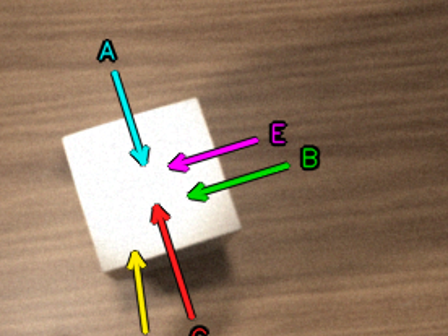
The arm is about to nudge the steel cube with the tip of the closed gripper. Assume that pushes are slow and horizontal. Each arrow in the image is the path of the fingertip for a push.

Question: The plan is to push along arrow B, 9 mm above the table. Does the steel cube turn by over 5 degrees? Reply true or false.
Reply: false

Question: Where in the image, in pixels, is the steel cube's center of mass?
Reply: (152, 198)

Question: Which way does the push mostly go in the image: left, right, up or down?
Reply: left

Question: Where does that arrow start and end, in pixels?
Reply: From (286, 165) to (190, 195)
